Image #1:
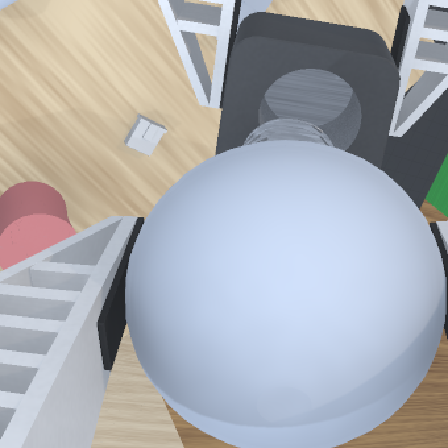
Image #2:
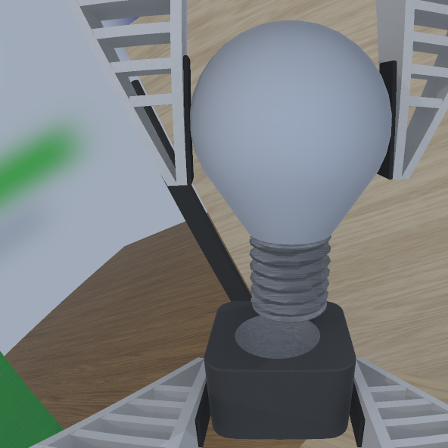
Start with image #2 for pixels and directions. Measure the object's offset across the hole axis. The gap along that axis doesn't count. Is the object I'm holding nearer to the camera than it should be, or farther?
It's farther than it should be.
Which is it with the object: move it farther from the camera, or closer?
Move it closer to the camera, 7.4 mm.
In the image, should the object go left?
Yes
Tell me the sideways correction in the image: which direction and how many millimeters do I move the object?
Left, 2.5 mm
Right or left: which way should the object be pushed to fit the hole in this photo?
It should be pushed to the left.
